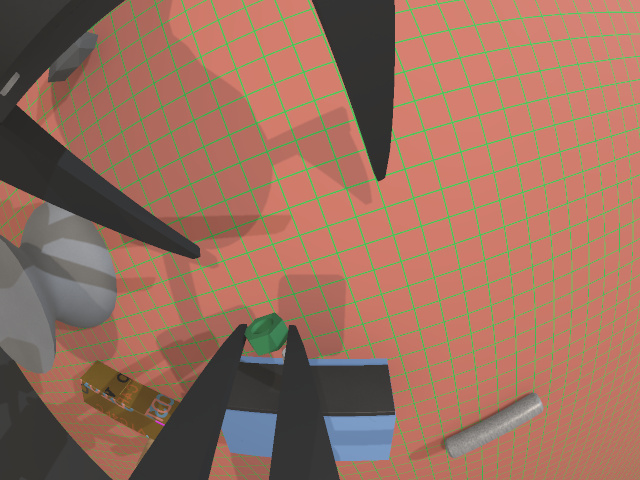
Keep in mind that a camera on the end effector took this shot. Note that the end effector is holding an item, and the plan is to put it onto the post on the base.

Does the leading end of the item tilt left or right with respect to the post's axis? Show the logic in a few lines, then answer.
Leading end at (271, 341)
10 mm back along its center line: (260, 323)
If it were straight, that would be at (268, 321)
The difference has a component of 8.3 px left
At about 2.46 px/mm, that's 8.3 / 2.46 = 3.4 mm
Its back end leans asin(3.4 / 10) = 20° that way, so its leading end points right
Final answer: Right
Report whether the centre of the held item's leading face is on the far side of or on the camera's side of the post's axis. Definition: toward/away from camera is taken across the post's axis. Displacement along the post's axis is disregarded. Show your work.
Leading end at (271, 341), post at (292, 351)
Gap along the axis ≈ 8.4 mm
Pushed straight on, it lands at (273, 357)
Its miss has a component of 3.3 px towards the camera
Scale that way ≈ 1.37 px/mm
Offset = 3.3 / 1.37 = 2.4 mm
Final answer: Camera's side
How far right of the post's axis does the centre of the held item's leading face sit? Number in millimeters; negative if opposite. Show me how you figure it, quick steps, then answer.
Leading end at (271, 341), post at (292, 351)
Gap along the axis ≈ 8.4 mm
Pushed straight on, it lands at (273, 357)
Its miss has a component of 19.6 px left
Scale that way ≈ 2.3 px/mm
Offset = 19.6 / 2.3 = 8.5 mm
Final answer: -8.5
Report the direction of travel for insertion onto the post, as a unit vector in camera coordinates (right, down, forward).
[0.04, 0.95, 0.31]
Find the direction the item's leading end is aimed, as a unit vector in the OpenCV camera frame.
[0.38, 0.87, 0.31]
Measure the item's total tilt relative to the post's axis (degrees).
20°
